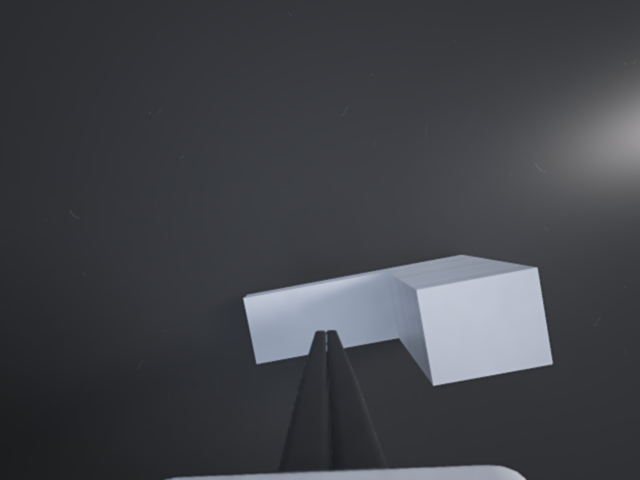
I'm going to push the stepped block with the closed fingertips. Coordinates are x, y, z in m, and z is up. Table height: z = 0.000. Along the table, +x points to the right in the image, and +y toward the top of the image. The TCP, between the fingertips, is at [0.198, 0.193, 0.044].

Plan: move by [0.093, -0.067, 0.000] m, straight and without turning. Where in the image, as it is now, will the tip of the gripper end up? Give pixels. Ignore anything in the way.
[496, 459]

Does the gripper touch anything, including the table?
No
